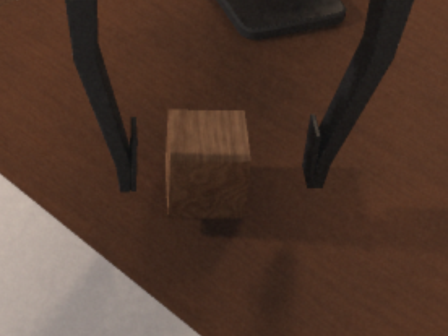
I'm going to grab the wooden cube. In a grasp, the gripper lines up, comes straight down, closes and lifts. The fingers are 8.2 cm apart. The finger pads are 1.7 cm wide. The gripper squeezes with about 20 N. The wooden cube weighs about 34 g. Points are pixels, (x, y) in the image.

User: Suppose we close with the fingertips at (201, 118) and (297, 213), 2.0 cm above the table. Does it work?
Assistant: No
